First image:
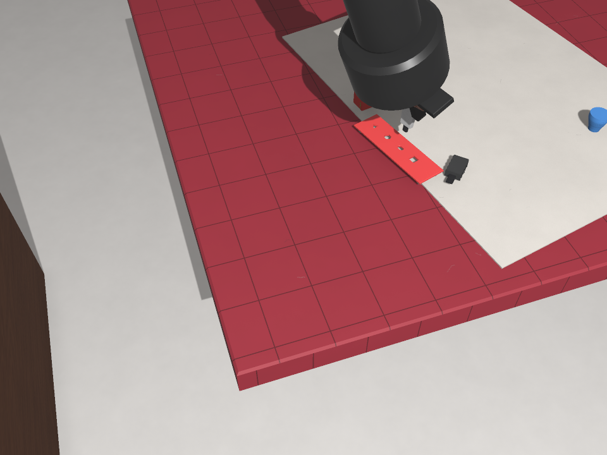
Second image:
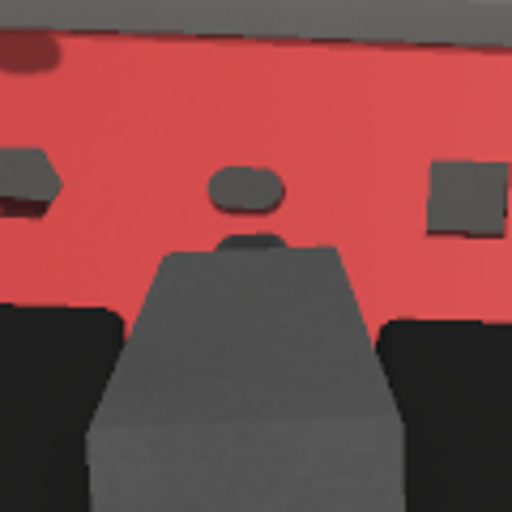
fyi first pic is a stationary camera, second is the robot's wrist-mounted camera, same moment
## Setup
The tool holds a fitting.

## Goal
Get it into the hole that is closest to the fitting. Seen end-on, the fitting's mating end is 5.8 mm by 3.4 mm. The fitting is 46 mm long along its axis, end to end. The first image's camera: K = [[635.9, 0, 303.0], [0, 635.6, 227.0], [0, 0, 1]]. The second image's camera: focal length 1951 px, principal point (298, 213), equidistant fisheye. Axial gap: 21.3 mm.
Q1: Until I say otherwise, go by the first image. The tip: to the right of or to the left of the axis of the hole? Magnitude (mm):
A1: 2 mm right
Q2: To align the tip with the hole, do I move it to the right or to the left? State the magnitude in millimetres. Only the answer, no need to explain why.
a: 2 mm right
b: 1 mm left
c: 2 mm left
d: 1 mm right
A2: c
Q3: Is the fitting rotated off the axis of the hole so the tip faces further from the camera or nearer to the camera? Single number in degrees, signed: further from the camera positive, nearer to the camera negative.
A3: -3
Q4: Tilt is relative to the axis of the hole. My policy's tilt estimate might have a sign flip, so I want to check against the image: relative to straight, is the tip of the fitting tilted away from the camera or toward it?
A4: The tip is tilted toward the camera.
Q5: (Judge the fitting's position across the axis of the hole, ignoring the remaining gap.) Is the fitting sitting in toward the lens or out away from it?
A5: out
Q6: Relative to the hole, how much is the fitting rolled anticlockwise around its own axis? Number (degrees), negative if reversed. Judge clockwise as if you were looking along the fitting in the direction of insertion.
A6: 5
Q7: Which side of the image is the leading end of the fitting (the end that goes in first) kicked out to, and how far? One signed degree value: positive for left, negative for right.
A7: 3°
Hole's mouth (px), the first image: (400, 147)
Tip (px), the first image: (405, 130)
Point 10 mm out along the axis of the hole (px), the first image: (401, 139)
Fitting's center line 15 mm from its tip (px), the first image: (408, 117)
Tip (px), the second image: (252, 254)
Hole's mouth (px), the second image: (244, 191)
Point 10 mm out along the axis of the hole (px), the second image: (242, 228)
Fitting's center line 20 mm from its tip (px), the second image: (250, 331)
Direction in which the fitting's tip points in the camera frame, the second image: [-0.02, -0.23, 0.97]
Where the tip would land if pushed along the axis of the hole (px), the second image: (255, 172)
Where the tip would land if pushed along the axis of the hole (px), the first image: (402, 147)
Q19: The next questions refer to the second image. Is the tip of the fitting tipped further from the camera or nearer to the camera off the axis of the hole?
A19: Further
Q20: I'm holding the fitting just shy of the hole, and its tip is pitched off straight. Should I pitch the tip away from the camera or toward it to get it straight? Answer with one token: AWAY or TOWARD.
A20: TOWARD
